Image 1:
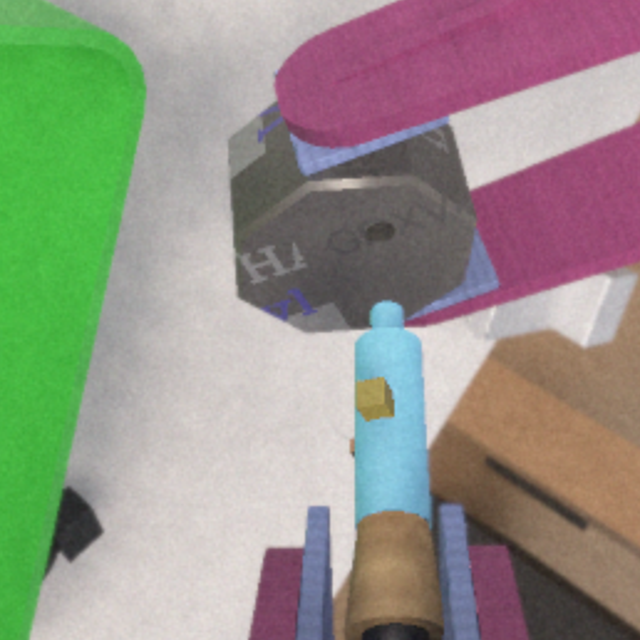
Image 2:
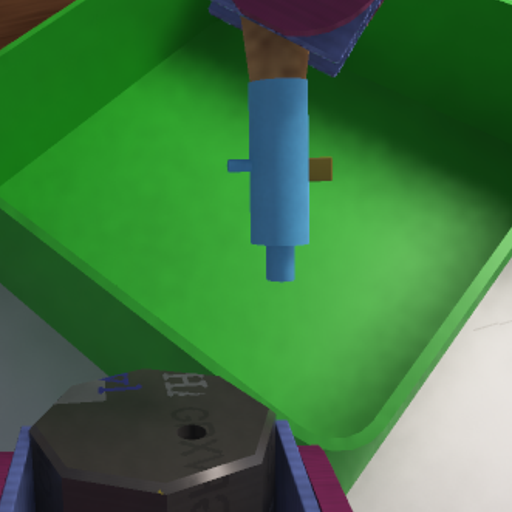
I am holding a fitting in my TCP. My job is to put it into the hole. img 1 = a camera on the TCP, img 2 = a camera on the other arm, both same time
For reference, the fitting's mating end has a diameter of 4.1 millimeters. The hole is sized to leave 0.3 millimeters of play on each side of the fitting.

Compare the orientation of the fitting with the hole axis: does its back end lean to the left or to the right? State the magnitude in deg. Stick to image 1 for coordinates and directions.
7° left
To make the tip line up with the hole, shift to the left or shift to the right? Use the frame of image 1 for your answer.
right
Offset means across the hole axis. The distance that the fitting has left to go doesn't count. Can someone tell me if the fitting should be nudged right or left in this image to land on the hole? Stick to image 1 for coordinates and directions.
It should be nudged right.
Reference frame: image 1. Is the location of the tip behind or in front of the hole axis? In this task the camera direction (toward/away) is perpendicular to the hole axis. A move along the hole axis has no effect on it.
in front
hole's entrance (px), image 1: (380, 232)
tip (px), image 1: (387, 310)
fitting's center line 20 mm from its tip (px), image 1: (391, 454)
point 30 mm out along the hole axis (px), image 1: (413, 405)
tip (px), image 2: (280, 279)
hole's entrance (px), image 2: (191, 432)
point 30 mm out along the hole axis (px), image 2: (185, 241)
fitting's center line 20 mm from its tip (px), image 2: (278, 142)
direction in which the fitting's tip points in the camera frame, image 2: [0.02, 1.00, 0.04]
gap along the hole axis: 23.9 mm
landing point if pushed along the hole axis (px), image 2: (281, 432)
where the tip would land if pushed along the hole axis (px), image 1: (362, 174)
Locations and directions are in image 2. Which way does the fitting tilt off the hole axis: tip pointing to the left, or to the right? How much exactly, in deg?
0°
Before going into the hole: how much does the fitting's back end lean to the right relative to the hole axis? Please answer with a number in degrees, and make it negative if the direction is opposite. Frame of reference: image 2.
0
